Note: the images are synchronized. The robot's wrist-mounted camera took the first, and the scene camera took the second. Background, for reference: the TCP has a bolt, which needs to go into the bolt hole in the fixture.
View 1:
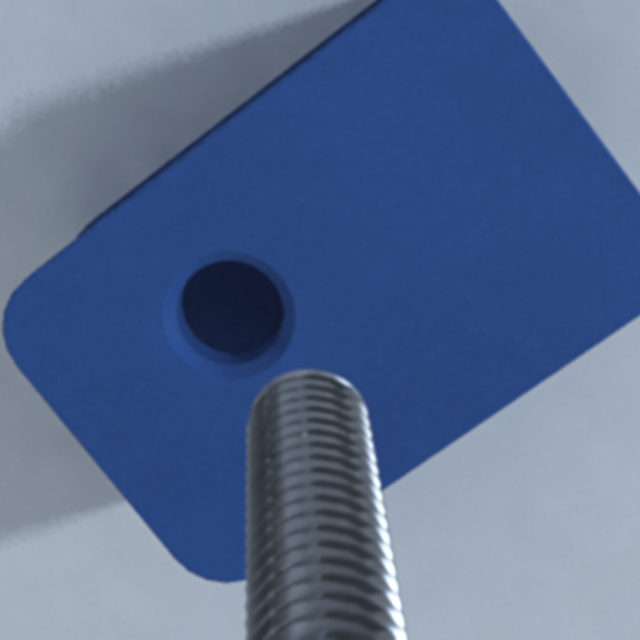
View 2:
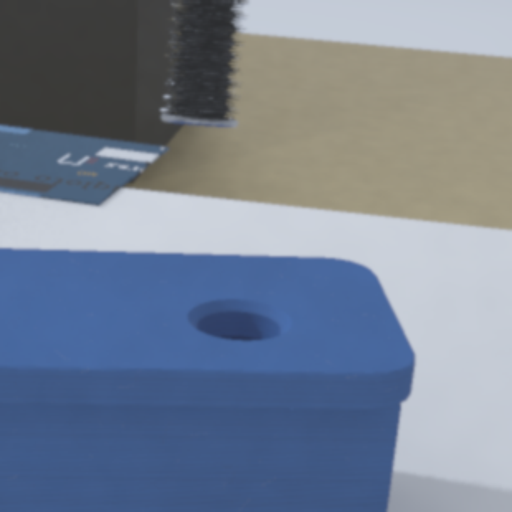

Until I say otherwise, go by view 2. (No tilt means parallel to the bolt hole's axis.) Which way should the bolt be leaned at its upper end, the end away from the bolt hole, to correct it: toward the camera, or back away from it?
Toward the camera
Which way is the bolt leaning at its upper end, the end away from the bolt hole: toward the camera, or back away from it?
Back away from it
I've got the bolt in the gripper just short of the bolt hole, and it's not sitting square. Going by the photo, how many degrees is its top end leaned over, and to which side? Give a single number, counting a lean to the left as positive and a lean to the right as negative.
-2°
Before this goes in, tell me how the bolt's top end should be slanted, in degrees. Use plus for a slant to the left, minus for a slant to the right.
+2°
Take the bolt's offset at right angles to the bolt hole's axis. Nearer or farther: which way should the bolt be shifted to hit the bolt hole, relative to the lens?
Nearer
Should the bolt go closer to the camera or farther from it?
Closer
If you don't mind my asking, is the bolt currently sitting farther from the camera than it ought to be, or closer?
farther
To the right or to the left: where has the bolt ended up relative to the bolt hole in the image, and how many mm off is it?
To the left, 10.2 mm
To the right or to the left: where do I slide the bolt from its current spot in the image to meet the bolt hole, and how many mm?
To the right, 10.2 mm
